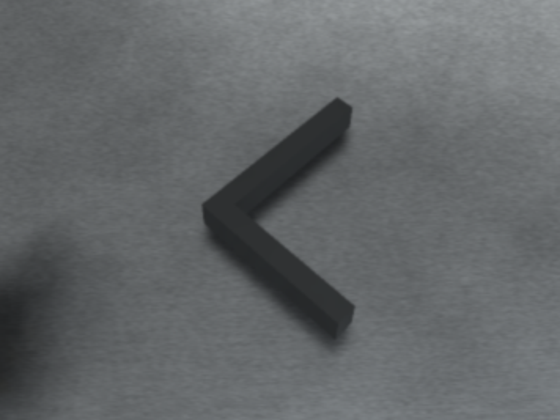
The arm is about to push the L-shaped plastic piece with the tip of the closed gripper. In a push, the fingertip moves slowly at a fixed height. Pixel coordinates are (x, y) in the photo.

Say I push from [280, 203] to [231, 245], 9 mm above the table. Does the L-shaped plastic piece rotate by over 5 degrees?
No
